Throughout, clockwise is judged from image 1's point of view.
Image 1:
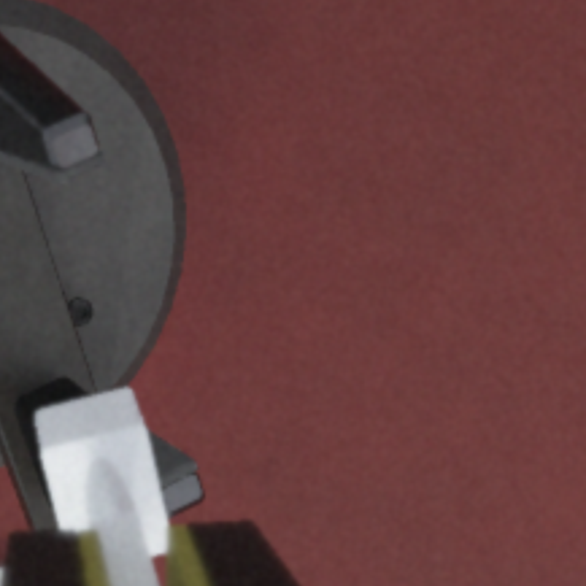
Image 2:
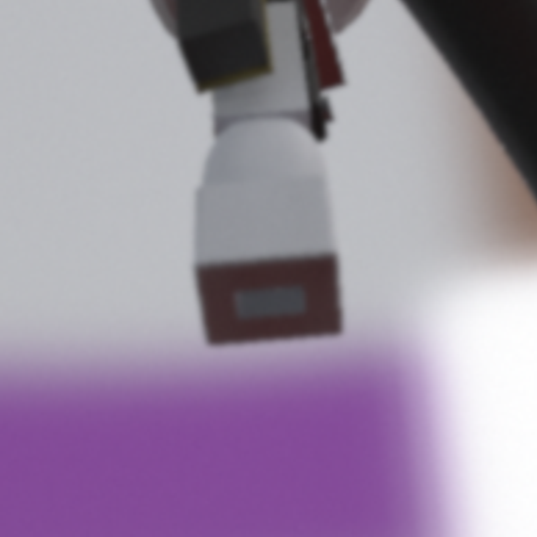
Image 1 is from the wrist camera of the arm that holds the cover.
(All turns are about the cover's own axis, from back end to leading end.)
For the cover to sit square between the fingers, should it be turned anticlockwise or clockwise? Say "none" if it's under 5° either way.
Clockwise

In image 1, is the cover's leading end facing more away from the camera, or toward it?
Away

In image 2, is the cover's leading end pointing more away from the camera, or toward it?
Toward
